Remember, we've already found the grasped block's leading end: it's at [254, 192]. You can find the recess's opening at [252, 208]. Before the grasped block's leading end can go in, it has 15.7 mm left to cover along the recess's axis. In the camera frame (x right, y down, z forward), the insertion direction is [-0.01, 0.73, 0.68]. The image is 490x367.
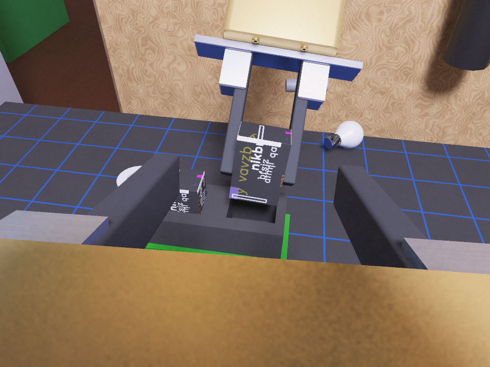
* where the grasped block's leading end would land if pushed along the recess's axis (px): [253, 207]
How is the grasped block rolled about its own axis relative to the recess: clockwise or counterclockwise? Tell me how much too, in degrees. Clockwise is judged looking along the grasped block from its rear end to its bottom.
2° counterclockwise
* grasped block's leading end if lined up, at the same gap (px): [253, 193]
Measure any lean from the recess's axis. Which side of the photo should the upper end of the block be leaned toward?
The left.
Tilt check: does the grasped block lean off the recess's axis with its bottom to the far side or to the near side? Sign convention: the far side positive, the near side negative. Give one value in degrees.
-9
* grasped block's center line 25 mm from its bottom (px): [259, 164]
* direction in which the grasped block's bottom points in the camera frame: [-0.13, 0.82, 0.56]
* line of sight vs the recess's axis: 43°
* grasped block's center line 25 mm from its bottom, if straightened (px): [255, 167]
